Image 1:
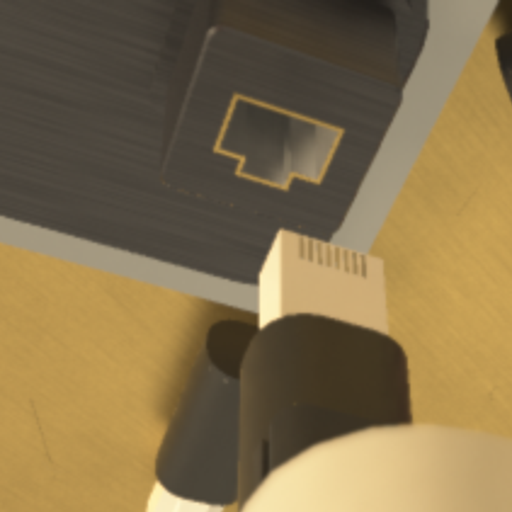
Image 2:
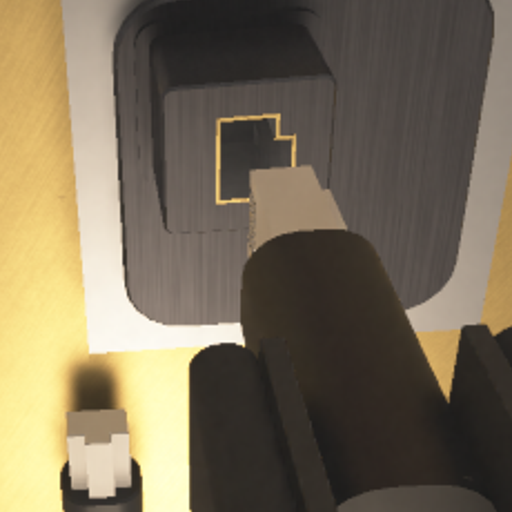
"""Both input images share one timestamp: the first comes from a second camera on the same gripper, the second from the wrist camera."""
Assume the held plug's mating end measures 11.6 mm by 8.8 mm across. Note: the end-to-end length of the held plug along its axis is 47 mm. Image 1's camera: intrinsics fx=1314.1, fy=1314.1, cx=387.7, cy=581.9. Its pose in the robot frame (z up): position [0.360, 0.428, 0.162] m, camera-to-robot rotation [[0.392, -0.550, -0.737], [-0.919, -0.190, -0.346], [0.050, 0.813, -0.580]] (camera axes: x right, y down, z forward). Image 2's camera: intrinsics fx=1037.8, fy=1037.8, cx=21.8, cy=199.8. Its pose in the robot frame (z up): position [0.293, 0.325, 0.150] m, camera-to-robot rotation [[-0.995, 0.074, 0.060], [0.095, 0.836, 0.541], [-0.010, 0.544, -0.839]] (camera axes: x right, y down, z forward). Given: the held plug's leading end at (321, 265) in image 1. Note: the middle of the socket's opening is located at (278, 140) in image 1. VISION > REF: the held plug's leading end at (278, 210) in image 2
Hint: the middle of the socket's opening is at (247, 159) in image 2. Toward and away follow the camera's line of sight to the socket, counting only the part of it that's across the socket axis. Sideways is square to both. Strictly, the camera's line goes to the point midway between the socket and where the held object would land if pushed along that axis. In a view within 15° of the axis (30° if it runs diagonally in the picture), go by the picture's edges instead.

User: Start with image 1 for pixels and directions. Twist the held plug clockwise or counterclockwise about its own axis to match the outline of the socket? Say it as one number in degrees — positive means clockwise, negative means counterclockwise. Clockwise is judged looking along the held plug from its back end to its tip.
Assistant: 0

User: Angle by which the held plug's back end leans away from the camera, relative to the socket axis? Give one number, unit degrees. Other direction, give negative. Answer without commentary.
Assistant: 0

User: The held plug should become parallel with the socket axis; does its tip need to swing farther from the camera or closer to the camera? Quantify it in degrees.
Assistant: 0°

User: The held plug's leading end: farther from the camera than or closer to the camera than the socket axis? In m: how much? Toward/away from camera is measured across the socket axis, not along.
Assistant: Farther, 0.0018 m

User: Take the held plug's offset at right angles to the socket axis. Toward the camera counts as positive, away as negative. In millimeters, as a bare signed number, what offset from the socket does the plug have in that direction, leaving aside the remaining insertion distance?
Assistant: -1.8
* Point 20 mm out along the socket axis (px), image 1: (278, 256)
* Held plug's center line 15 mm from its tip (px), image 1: (324, 365)
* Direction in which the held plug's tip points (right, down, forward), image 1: [-0.05, -0.81, 0.58]
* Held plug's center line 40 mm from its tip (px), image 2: (375, 484)
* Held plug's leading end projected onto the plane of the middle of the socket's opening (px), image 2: (248, 127)
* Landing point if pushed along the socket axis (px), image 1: (317, 153)
